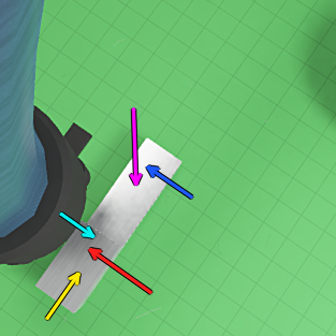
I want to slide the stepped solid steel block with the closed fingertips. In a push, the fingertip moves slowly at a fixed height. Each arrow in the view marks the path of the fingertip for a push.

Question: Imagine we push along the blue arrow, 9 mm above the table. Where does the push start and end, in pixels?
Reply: From (191, 196) to (148, 167)

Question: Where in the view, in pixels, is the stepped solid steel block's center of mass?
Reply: (100, 240)

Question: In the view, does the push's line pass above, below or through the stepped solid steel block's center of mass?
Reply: Above it

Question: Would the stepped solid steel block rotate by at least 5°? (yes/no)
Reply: yes
